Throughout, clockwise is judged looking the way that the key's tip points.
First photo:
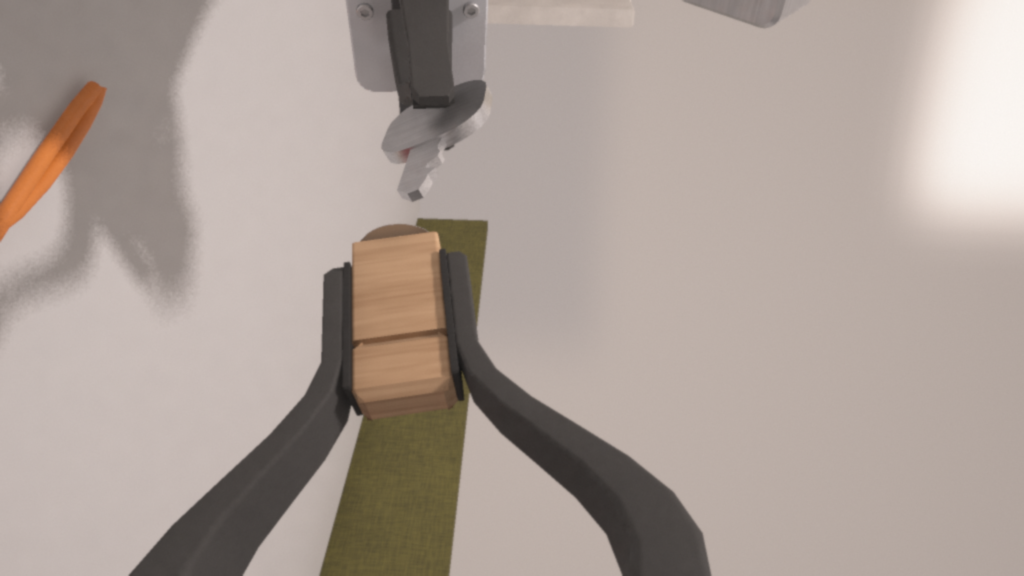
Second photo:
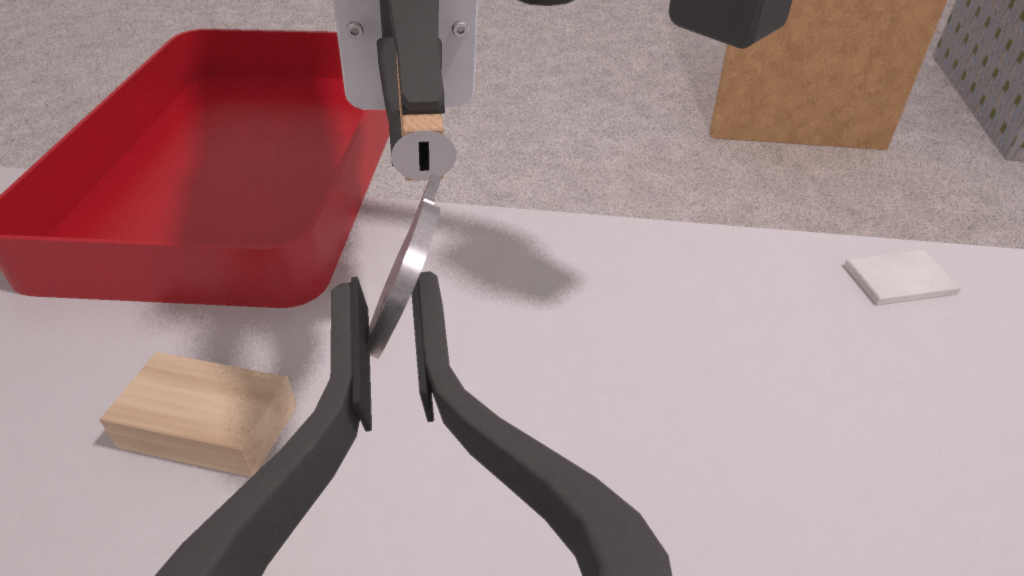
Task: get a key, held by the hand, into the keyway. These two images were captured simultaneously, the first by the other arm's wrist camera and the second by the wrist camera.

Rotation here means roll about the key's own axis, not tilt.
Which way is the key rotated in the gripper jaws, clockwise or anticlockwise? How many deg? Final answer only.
clockwise, 29 degrees
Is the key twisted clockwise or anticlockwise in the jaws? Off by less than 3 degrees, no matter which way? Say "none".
clockwise
